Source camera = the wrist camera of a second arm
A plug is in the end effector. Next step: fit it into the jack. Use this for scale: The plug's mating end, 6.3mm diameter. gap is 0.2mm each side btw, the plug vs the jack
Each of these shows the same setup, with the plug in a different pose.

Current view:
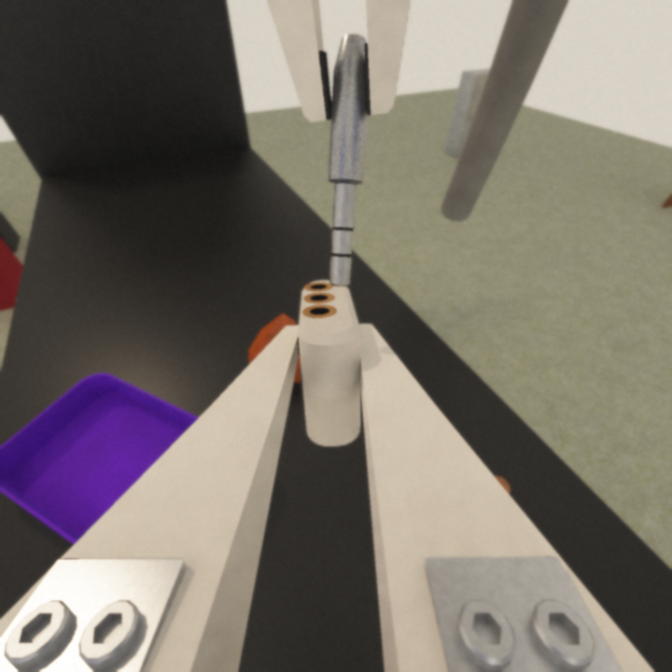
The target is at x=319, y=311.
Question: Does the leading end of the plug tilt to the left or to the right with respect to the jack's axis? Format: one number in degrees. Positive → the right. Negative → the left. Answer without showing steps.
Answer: -5

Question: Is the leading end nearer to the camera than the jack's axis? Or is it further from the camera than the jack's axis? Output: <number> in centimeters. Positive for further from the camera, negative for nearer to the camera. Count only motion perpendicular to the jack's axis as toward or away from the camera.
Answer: -0.14

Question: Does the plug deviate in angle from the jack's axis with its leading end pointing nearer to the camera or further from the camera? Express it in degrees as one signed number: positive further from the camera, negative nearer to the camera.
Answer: -10

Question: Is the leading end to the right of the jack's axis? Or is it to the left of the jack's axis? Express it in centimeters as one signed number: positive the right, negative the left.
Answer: 0.67

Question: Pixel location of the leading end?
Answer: x=339, y=285

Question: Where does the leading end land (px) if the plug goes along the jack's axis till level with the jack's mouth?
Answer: x=340, y=312

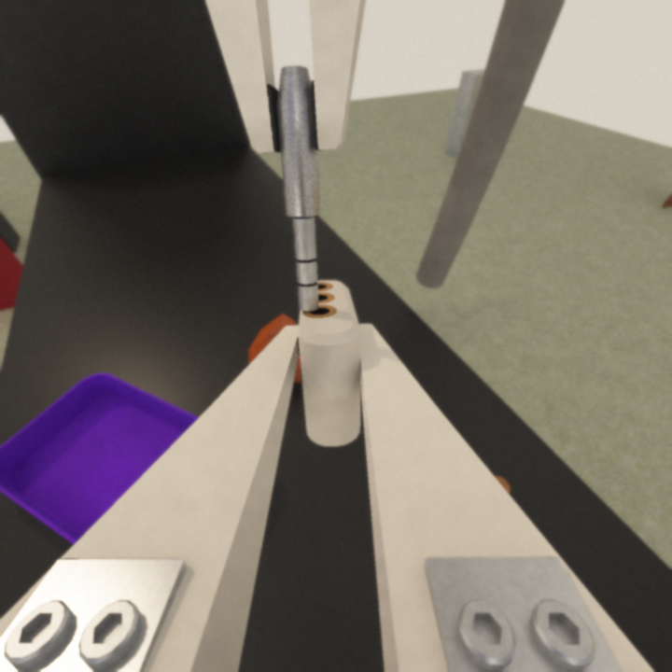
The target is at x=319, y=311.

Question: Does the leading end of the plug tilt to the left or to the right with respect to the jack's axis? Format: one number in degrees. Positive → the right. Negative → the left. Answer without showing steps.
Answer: -1

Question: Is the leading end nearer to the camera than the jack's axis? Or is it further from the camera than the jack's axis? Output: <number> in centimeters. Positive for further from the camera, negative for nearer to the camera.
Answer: 0.12

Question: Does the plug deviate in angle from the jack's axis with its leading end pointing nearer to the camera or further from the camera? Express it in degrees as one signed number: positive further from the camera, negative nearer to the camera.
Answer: 0

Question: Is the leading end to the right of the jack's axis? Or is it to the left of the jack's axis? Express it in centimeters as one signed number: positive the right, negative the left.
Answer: -0.34

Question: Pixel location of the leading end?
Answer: x=309, y=310

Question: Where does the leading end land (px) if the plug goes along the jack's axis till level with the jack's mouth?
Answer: x=309, y=310

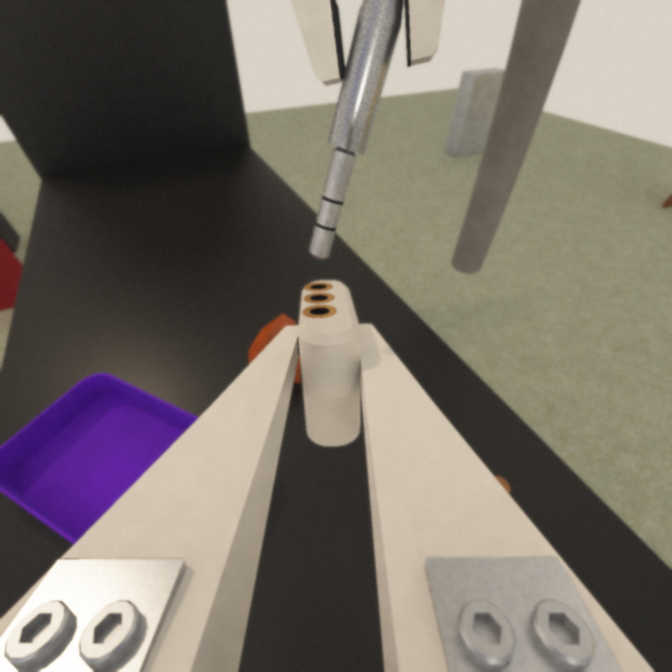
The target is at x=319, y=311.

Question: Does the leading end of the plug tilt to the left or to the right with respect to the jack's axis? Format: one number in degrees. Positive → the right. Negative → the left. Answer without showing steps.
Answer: -17

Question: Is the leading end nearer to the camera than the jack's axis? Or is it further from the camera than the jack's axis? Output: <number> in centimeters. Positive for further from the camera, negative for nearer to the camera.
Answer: 0.17

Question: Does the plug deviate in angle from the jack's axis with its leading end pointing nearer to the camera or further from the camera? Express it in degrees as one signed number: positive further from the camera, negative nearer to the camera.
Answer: 5

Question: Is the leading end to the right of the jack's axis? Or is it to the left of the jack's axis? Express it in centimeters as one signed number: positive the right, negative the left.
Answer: 0.05

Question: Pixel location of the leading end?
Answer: x=318, y=256

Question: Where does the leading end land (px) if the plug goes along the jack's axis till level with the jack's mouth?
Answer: x=320, y=309

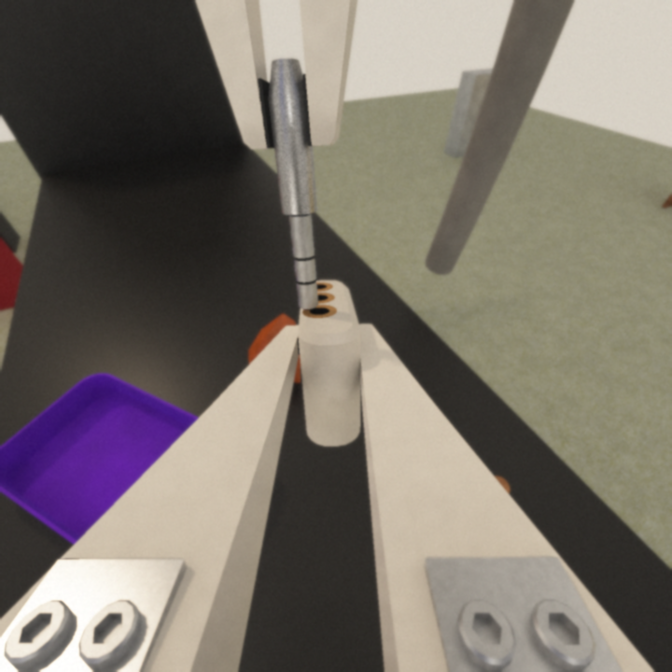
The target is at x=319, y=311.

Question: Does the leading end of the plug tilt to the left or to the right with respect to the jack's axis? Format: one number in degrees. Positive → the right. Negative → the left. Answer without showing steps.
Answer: 1

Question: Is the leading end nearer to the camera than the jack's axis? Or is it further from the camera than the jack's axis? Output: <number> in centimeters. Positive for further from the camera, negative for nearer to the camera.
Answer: 0.10

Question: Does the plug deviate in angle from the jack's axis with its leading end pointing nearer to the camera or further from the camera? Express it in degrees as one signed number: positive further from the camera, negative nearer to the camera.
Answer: 2

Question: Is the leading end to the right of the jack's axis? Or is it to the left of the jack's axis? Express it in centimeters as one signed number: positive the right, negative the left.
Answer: -0.35

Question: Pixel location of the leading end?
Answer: x=308, y=307

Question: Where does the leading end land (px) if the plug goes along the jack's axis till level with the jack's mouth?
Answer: x=309, y=310

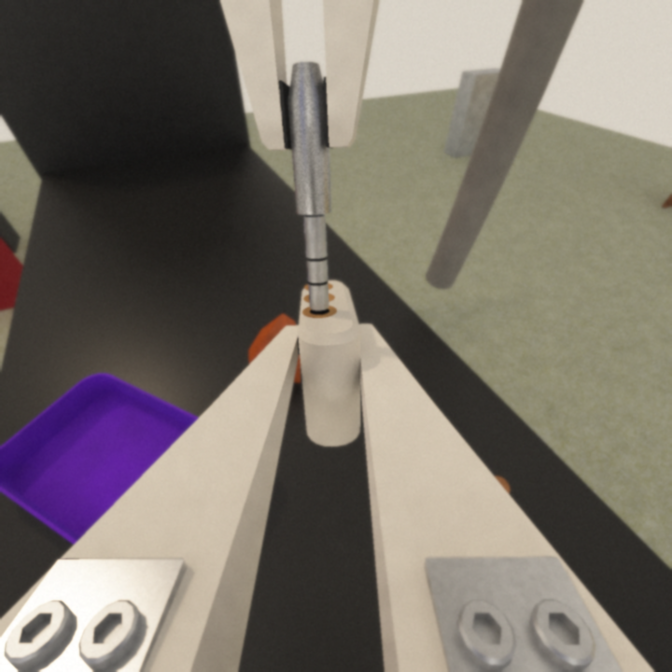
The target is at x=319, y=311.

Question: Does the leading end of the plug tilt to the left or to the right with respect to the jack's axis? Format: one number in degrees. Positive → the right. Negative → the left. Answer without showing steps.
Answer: 0

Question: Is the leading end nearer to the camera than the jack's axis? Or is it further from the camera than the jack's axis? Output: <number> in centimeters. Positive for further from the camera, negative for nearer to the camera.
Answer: 0.00

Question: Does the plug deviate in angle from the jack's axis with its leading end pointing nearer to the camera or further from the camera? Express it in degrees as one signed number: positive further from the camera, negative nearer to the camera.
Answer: 0

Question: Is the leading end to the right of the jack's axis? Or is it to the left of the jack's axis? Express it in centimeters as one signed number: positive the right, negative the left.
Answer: 0.00

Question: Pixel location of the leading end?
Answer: x=319, y=309

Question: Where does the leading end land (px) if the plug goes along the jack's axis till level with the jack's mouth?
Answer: x=319, y=311

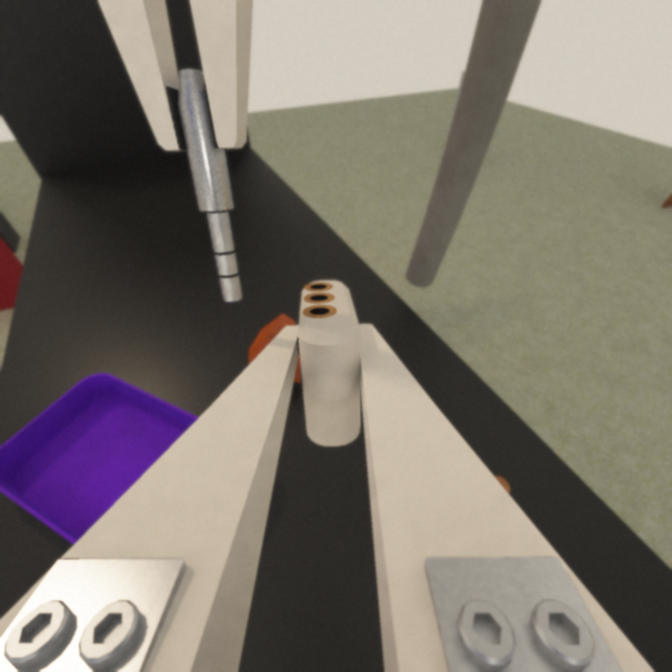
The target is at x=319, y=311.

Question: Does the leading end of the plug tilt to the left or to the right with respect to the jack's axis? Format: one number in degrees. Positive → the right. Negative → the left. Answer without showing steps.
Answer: 0

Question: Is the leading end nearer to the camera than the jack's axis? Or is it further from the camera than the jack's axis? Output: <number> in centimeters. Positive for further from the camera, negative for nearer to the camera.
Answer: 1.35

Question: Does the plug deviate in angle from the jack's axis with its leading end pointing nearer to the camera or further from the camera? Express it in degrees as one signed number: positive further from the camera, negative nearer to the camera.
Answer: 0

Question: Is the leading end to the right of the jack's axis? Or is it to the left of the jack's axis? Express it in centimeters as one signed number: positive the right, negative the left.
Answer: -2.82

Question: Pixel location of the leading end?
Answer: x=233, y=300

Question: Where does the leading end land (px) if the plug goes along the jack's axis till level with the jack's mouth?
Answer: x=234, y=305

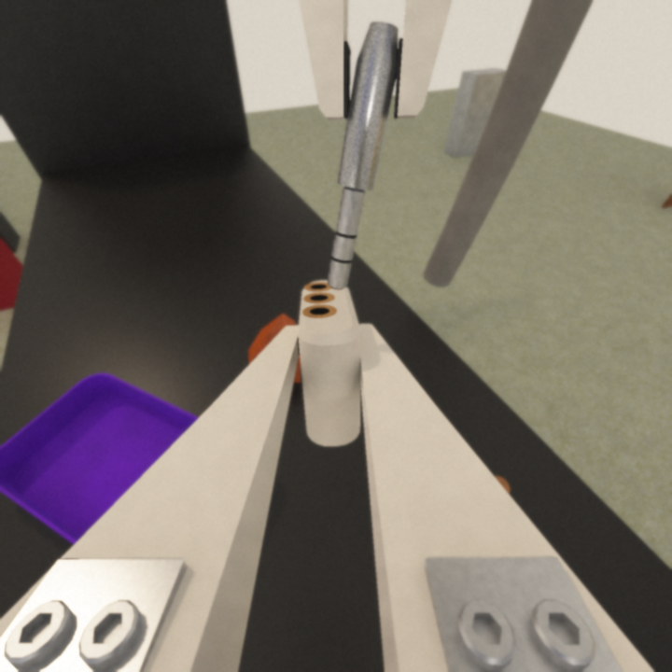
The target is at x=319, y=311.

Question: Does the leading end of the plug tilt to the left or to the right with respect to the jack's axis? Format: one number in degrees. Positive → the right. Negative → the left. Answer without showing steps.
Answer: -11

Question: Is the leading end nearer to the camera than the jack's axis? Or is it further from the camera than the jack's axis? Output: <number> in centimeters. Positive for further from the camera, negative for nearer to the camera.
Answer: 0.06

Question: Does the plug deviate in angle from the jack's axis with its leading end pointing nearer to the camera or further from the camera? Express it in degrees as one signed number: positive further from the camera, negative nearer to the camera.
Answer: 3

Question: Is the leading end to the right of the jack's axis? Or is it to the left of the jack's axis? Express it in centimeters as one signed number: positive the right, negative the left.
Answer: 0.58

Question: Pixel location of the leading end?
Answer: x=336, y=287

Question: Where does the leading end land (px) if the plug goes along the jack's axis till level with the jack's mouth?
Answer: x=337, y=309

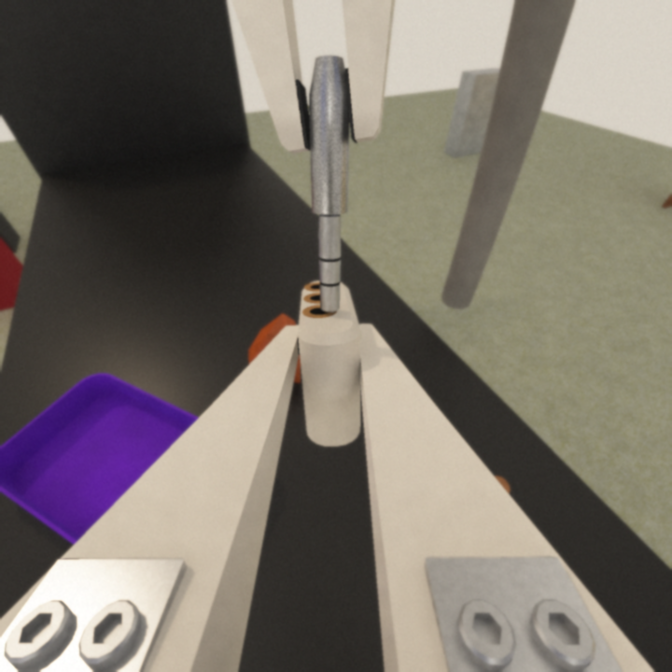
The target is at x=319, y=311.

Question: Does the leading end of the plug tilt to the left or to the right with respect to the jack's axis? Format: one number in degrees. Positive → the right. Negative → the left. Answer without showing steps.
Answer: -2

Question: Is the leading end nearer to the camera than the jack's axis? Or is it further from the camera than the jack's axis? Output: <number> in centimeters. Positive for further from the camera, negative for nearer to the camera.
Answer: -0.19

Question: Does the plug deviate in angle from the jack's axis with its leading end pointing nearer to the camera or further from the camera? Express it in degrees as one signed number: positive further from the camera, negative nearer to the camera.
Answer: 1

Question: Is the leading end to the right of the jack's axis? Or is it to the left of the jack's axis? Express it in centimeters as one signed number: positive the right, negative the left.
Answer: 0.34

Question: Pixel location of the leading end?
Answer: x=330, y=310

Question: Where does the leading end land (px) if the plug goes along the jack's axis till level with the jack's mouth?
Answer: x=330, y=312
